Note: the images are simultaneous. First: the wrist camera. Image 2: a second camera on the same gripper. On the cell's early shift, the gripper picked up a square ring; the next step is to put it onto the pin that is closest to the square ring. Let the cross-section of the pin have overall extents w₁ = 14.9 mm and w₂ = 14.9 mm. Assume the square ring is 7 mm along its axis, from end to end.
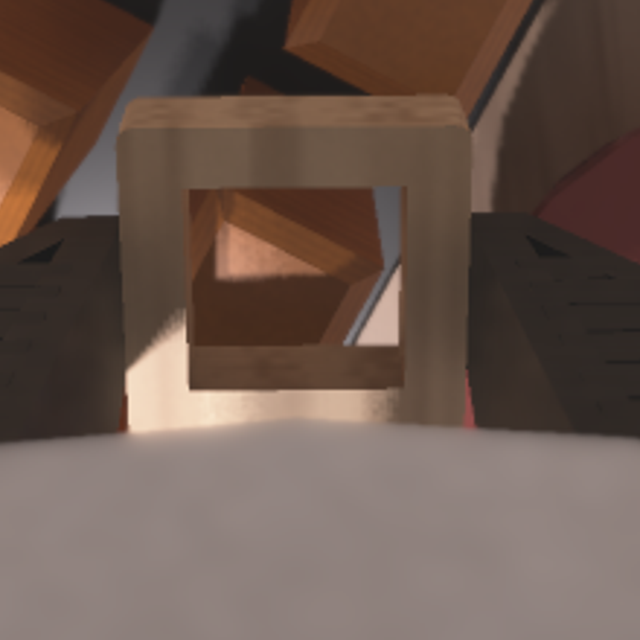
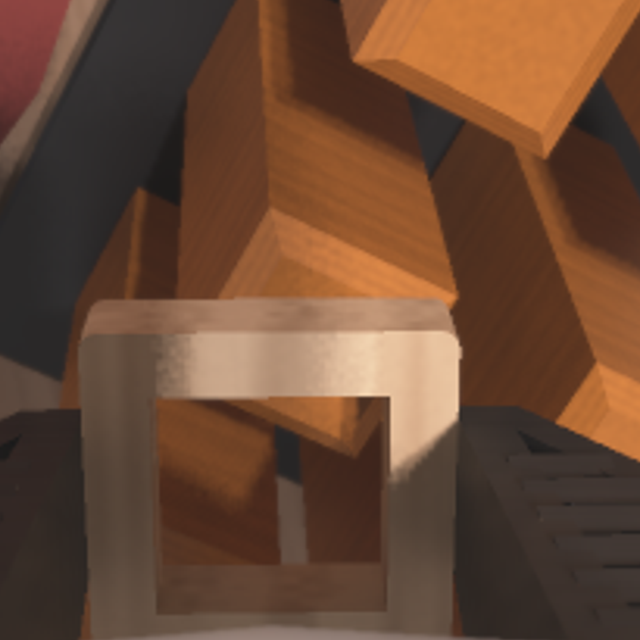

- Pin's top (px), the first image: [254, 314]
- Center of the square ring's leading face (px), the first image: [295, 251]
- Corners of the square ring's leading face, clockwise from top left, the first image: [124, 96], [462, 93], [454, 395], [138, 399]
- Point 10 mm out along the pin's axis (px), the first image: [249, 353]
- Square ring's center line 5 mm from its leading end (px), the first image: [295, 278]
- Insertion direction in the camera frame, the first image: [-0.02, -0.20, 0.98]
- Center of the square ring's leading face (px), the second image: [270, 463]
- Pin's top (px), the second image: [315, 351]
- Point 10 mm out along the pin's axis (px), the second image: [322, 423]
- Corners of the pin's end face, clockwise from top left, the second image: [282, 255], [422, 320], [346, 441], [209, 381]
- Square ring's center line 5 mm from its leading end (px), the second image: [270, 493]
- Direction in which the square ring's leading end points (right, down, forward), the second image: [-0.03, -0.34, 0.94]
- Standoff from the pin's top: 4.8 mm
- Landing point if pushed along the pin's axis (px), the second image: [269, 428]
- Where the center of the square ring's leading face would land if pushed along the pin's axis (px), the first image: [296, 236]

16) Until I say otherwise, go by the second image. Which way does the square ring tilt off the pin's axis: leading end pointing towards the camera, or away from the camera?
Away

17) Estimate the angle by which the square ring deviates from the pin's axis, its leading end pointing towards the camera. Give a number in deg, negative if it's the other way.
-9

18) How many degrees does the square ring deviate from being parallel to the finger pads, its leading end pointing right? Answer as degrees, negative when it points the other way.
0

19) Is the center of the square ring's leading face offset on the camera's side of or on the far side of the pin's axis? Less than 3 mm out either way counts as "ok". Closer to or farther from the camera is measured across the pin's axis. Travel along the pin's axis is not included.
Far side

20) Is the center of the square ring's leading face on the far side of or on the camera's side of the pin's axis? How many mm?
Far side, 6.0 mm

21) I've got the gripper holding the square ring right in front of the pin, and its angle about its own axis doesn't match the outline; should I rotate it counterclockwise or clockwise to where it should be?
Rotate it 28° clockwise.

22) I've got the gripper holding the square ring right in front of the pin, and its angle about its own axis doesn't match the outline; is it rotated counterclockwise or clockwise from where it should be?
It's rotated 28° counterclockwise from where it should be.
